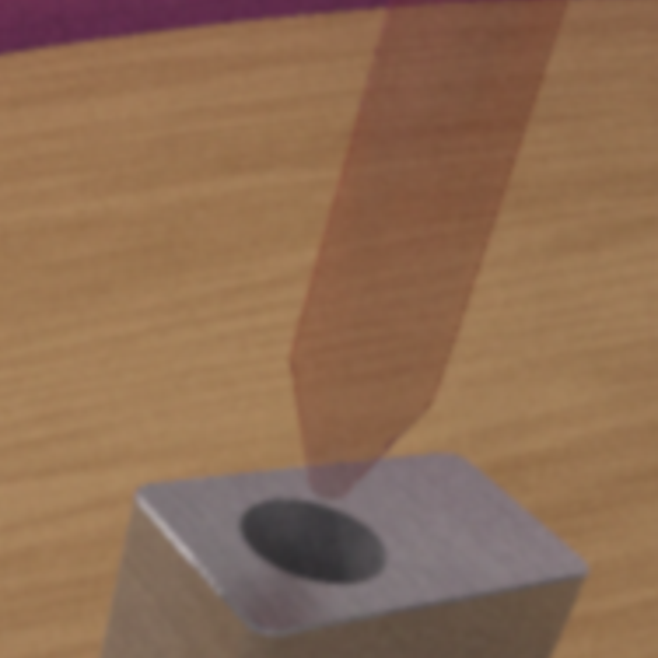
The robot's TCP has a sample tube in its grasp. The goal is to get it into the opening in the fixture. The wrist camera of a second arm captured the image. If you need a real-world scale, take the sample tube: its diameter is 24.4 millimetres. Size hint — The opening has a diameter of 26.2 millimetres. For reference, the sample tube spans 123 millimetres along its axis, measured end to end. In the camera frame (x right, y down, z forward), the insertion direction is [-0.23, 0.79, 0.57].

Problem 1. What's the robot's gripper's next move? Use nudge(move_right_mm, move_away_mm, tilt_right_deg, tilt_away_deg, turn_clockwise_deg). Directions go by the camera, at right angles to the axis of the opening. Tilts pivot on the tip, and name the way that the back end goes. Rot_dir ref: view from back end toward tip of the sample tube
nudge(0.4, 0.2, 0, 0, 0)
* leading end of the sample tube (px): (326, 490)
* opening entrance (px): (313, 539)
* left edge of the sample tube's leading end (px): (309, 484)
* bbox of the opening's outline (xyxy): [239, 498, 387, 584]
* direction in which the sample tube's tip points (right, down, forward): [-0.24, 0.78, 0.57]
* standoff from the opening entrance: 10 mm
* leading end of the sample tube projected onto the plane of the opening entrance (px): (311, 539)
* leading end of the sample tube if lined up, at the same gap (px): (329, 490)
